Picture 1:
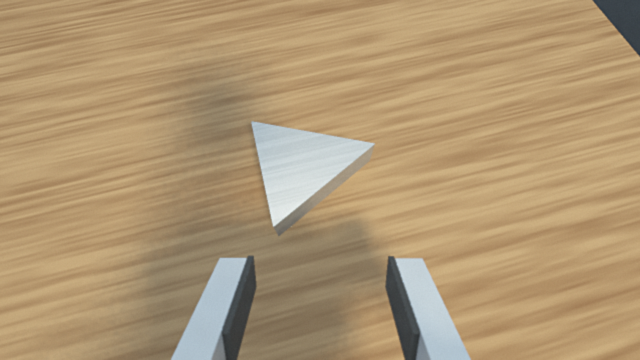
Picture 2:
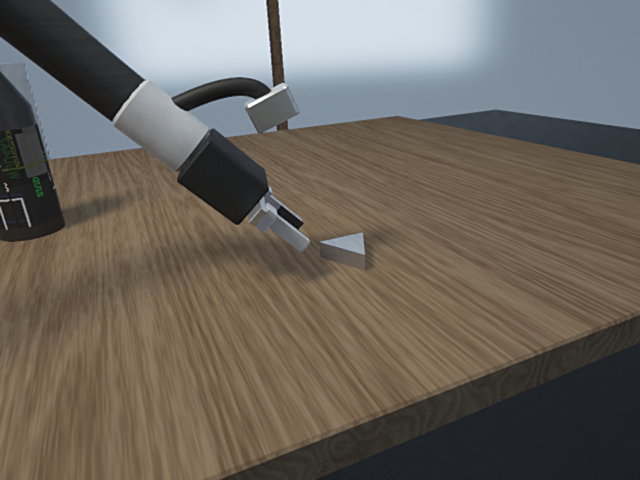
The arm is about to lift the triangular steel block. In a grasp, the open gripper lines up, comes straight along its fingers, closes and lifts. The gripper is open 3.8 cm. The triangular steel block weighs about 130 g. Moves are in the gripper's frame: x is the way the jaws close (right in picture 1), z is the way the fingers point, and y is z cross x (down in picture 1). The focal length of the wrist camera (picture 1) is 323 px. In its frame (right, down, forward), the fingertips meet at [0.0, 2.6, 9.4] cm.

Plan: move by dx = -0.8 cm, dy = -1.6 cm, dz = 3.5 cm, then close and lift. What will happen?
It slips out of the fingers as they lift.

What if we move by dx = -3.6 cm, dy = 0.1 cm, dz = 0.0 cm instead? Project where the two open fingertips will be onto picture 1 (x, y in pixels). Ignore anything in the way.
[132, 274] and [262, 274]

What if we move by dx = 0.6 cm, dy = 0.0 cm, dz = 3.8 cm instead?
[288, 210] and [383, 210]

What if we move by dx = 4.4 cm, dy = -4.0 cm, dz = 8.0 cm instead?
[373, 93] and [453, 93]
